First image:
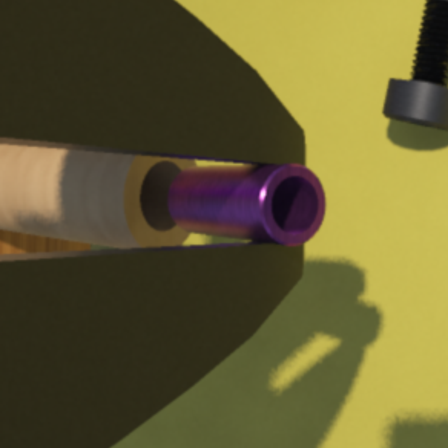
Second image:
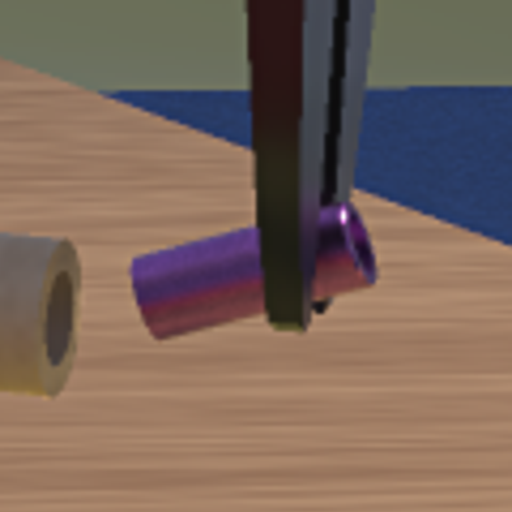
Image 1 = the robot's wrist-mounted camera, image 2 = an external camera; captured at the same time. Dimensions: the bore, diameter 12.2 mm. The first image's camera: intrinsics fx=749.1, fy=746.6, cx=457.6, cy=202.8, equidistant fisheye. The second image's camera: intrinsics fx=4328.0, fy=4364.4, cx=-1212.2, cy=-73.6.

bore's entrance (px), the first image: [164, 196]
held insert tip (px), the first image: [197, 199]
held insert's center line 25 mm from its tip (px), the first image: [287, 204]
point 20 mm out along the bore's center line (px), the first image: [256, 203]
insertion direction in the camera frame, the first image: [-0.93, -0.06, 0.36]
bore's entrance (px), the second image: [59, 318]
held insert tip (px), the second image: [148, 298]
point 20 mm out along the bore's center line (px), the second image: [220, 336]
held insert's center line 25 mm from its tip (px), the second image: [346, 247]
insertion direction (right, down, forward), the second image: [-0.84, -0.07, 0.53]
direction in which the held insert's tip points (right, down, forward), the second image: [-0.81, 0.29, 0.52]
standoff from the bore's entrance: 11 mm
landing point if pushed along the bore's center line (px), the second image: [60, 289]
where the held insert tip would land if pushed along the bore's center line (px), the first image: [149, 195]

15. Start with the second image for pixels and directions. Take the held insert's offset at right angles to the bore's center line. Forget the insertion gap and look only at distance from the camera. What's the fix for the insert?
Move it away from the camera.

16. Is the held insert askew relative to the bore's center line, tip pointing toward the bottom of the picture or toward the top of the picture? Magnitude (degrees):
down, 21°

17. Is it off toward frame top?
Yes

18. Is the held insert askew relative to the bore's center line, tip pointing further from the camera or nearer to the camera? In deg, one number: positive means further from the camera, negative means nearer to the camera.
3

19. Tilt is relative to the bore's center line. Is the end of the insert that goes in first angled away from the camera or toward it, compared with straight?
away

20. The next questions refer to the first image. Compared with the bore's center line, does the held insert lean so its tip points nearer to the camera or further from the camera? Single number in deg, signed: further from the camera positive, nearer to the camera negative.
21
